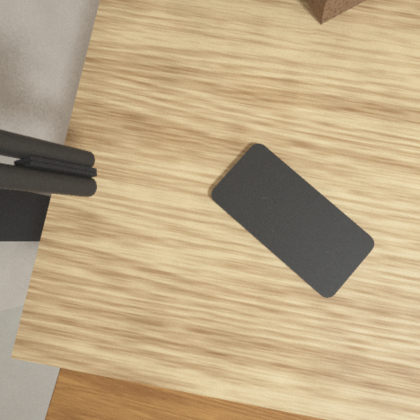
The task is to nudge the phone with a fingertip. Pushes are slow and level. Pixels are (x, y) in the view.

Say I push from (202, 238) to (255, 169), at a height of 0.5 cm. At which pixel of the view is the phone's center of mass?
(291, 219)

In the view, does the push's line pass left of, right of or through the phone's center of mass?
Left of it

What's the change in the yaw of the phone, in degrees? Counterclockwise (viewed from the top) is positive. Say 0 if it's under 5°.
-31
